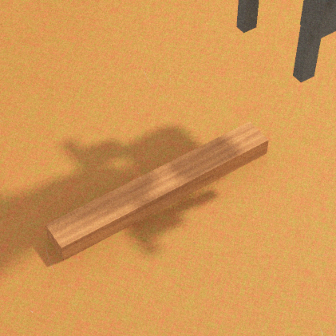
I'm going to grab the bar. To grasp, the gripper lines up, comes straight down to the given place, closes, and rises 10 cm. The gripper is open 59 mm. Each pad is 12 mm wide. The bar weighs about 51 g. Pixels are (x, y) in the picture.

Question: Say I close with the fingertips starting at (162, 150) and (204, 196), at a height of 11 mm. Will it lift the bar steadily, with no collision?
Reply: Yes
